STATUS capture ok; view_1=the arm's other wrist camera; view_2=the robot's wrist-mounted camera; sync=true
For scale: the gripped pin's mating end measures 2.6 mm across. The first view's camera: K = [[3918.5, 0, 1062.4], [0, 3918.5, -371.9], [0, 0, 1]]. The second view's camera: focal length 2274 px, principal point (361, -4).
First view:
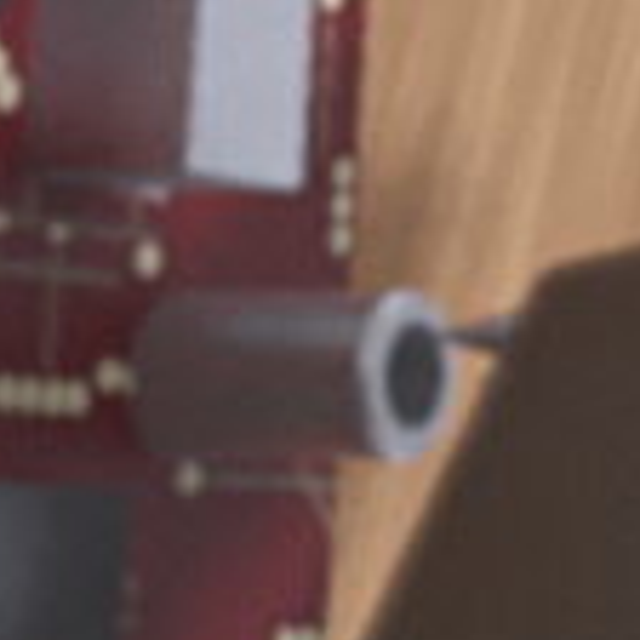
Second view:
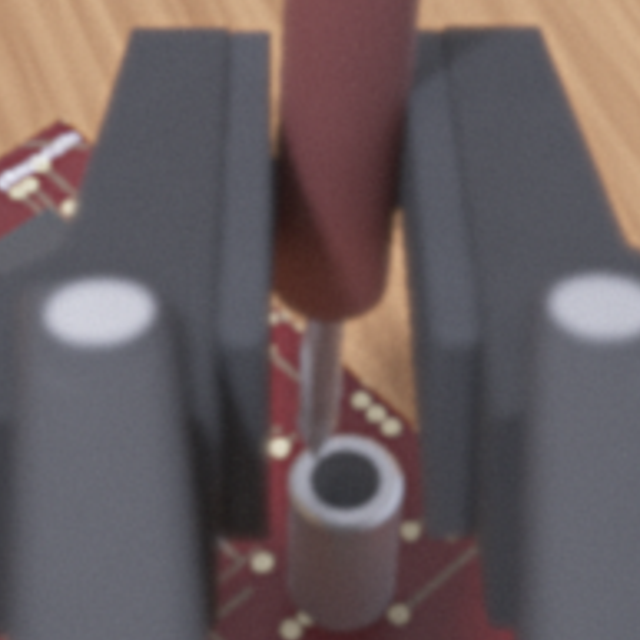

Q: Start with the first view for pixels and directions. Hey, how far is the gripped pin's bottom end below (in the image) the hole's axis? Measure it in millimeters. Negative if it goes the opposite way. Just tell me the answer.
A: -2
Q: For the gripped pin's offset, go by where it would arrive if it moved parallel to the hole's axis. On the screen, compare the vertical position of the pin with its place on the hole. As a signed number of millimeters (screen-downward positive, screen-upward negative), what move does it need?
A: +2 mm
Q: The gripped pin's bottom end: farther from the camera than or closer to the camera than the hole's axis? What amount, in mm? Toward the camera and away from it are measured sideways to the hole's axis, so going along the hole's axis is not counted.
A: 1 mm closer
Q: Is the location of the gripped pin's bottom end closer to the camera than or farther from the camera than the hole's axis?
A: Closer
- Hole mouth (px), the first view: (414, 375)
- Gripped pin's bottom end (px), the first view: (439, 335)
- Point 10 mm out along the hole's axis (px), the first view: (609, 376)
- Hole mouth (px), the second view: (345, 479)
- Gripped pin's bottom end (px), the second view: (313, 457)
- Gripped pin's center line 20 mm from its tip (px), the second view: (330, 259)
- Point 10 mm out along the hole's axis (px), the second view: (349, 389)
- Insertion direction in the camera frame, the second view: [-0.03, 0.72, 0.70]
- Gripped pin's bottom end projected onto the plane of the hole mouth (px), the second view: (313, 476)
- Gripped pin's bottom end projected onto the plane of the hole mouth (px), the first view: (399, 335)
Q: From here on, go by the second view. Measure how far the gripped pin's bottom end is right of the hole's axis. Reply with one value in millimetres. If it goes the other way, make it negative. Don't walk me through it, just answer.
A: -2
